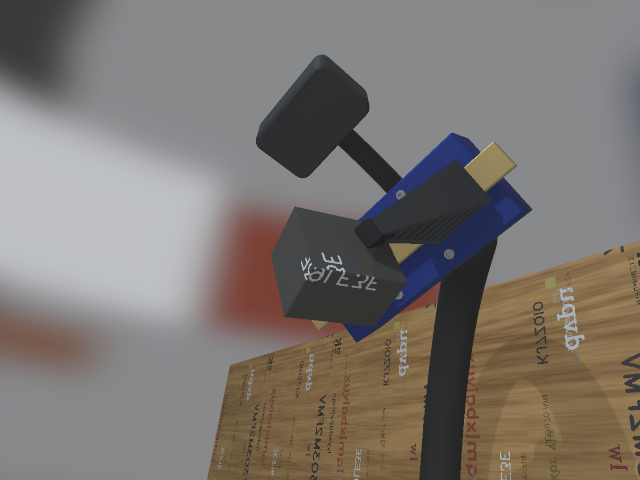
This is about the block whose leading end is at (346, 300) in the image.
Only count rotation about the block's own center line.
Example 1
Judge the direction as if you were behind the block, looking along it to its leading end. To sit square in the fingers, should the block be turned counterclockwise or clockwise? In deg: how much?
16° counterclockwise
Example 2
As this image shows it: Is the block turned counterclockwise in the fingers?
Yes
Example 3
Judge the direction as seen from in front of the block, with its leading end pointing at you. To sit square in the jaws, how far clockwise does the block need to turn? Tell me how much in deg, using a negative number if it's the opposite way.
16
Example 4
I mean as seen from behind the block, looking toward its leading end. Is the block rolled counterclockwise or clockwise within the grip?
Clockwise
